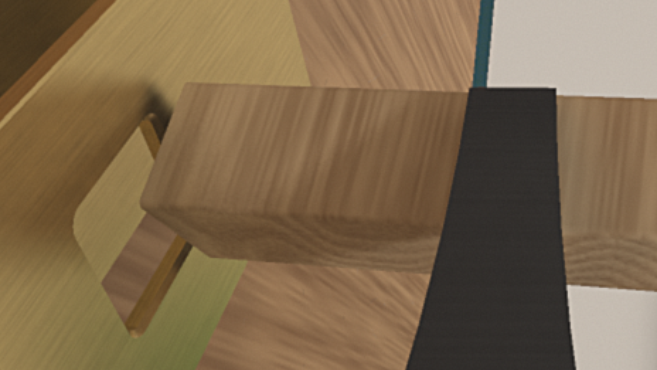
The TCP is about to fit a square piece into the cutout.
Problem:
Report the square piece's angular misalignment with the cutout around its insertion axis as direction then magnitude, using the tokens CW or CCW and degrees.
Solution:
CCW 23

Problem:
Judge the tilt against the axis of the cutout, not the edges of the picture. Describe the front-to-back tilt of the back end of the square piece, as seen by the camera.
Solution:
Leaning toward the camera

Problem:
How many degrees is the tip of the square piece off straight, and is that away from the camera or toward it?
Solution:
6°, away from the camera

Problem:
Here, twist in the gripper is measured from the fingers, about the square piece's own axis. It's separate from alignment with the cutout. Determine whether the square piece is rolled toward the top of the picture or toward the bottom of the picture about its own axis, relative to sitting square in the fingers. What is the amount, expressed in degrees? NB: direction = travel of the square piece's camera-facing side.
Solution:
down, 24 degrees

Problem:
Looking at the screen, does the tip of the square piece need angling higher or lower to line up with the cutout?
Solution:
Lower

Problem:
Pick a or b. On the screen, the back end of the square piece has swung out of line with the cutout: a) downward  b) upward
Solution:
a

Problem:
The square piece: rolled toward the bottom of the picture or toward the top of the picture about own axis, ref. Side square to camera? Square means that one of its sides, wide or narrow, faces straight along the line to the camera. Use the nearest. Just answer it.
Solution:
up

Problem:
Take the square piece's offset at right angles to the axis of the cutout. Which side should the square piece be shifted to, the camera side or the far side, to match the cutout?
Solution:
The camera side, 10 mm.

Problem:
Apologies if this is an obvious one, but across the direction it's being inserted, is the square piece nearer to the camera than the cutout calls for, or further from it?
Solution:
further

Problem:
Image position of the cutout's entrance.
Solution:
(145, 224)

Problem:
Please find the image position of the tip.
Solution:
(200, 172)

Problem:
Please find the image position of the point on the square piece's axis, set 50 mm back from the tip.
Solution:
(482, 188)

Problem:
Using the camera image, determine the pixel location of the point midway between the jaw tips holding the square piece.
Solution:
(515, 179)

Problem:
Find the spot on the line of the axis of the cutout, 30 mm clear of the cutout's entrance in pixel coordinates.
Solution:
(330, 230)

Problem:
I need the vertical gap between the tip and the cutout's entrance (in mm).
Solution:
3 mm

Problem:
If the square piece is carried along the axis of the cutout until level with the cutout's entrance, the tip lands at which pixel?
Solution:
(181, 172)
